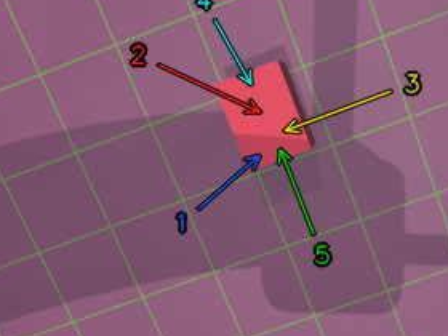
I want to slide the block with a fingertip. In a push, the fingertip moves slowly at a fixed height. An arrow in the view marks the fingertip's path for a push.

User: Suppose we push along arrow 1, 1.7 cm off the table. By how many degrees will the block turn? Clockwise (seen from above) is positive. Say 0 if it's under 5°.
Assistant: -30
